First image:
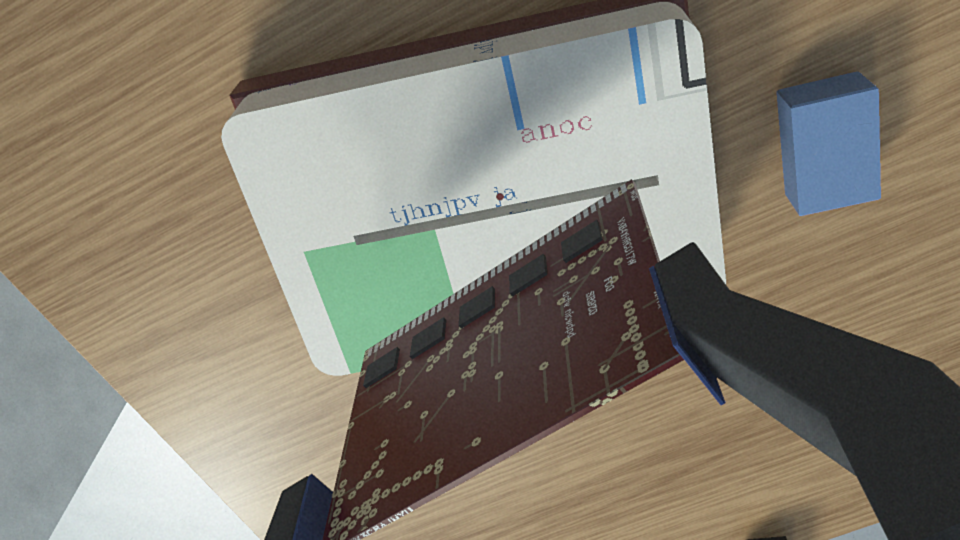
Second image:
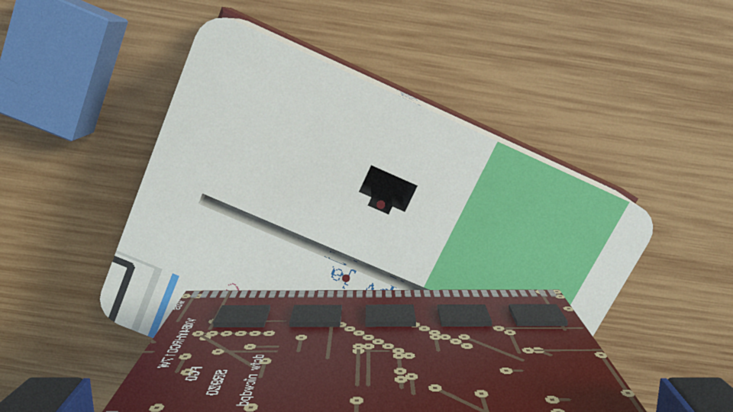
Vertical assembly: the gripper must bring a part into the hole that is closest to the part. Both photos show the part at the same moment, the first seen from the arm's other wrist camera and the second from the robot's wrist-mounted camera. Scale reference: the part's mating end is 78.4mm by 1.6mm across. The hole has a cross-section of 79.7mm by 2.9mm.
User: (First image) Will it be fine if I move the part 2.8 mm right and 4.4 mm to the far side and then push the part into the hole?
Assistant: No. That move goes the wrong way. Roll the part 24.4 degrees clockwise, as seen from its rear end. Shift the part 2.8 mm right and 4.4 mm to the near side. Then slide it straight in.
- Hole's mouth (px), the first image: (503, 211)
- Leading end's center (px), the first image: (492, 271)
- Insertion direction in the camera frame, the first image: [0.00, -0.51, 0.86]
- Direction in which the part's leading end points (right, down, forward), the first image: [0.01, -0.51, 0.86]
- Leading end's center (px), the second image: (372, 293)
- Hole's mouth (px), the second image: (353, 263)
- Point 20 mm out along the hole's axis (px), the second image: (350, 295)
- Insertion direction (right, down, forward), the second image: [0.00, -0.27, 0.96]
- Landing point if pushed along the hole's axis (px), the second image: (372, 256)
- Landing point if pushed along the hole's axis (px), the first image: (492, 226)
